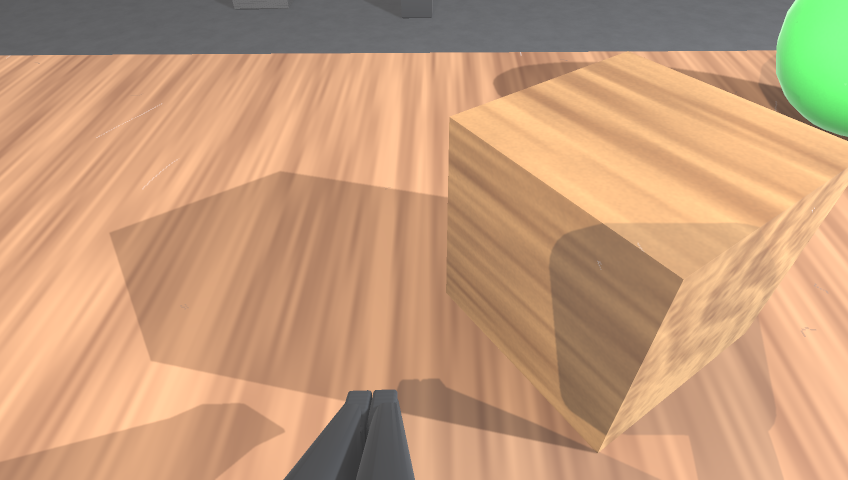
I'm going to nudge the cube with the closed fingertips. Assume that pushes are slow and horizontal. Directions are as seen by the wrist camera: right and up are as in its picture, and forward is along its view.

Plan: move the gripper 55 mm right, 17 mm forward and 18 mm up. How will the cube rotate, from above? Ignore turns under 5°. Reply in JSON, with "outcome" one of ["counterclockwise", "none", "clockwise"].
{"outcome": "counterclockwise"}
